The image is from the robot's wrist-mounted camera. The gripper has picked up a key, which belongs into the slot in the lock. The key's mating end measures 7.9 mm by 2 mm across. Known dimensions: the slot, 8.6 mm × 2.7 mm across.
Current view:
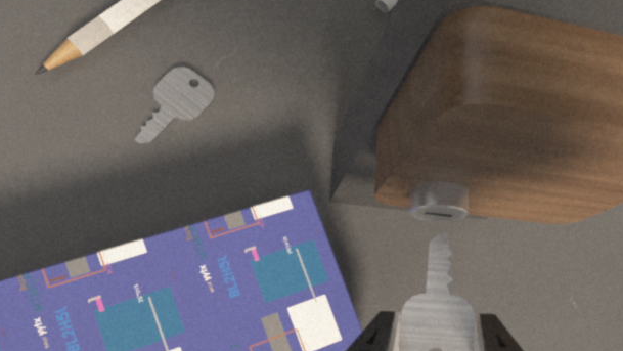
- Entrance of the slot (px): [438, 214]
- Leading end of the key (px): [443, 234]
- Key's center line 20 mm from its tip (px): [438, 300]
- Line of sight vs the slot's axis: 74°
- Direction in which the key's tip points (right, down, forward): [0.07, -0.96, 0.26]

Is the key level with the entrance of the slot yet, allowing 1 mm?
No
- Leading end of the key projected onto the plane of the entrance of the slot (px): [443, 217]
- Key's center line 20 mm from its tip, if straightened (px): [442, 301]

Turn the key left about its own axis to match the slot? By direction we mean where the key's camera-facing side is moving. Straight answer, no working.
No

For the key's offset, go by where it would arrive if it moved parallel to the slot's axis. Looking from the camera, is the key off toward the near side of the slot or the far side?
Far side

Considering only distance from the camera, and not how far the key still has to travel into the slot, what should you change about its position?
Move it closer to the camera

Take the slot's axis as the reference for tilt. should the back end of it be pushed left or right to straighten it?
right
